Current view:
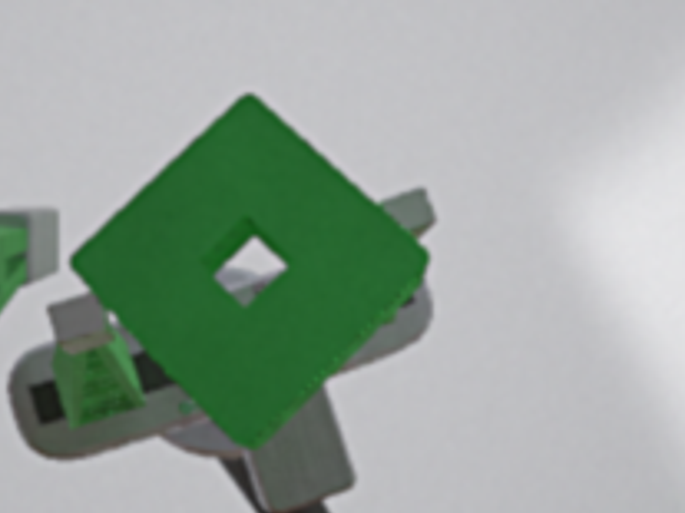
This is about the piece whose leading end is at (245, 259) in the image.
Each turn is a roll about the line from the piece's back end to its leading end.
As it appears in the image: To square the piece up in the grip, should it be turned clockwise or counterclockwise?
clockwise
